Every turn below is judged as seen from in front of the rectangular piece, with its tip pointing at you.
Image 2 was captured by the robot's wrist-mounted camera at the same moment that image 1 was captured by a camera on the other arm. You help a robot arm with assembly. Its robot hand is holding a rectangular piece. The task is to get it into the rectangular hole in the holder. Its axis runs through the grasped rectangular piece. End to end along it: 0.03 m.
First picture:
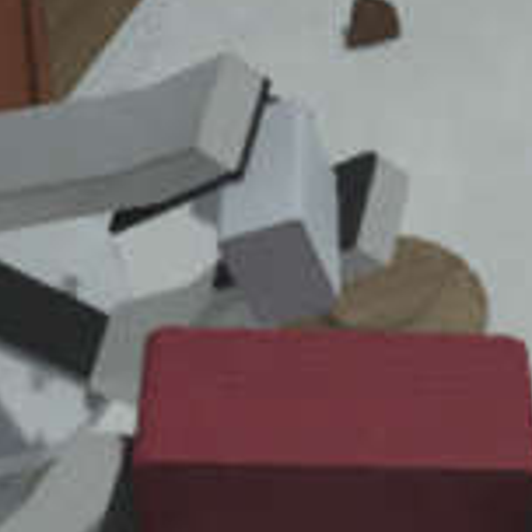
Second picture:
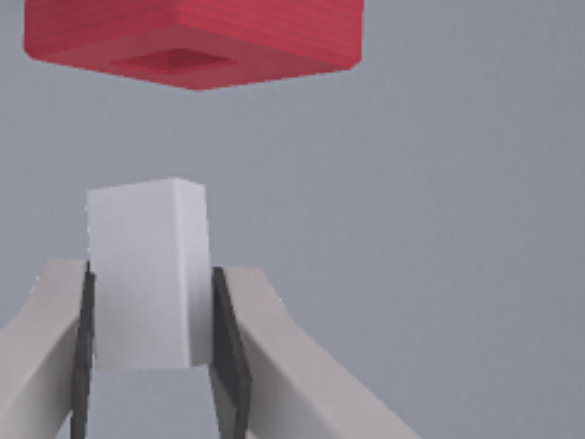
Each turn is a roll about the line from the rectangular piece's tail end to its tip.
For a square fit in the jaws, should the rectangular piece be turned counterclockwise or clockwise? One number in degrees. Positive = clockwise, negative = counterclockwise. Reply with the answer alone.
-29
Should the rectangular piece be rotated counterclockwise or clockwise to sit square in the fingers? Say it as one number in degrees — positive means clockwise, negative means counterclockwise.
-29
